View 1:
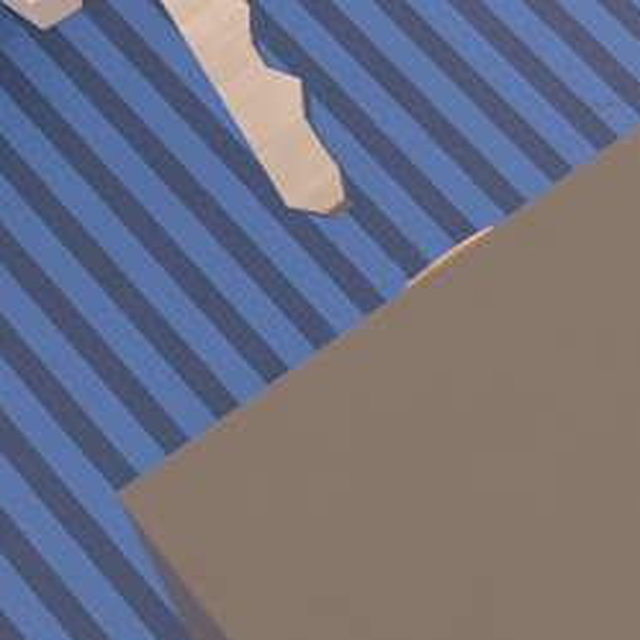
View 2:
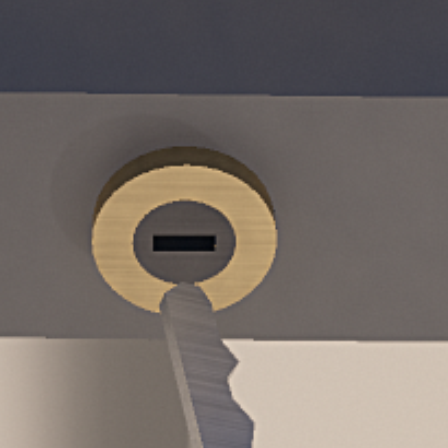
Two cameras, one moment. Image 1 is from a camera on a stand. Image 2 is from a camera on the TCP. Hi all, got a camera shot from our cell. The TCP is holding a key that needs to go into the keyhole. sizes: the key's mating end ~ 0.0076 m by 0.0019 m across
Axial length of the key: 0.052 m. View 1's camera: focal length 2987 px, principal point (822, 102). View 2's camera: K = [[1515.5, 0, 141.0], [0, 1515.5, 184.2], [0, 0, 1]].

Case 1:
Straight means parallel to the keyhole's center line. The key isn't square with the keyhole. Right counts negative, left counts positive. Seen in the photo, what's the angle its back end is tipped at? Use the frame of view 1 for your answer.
-8°

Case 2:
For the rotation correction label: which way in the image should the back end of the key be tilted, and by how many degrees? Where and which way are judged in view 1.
Left, 8°

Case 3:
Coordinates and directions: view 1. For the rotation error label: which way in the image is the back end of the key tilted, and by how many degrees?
Right, 8°

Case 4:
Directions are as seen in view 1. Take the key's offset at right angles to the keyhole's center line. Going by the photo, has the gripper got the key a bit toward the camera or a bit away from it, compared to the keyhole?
A bit away from the camera, 7 mm.
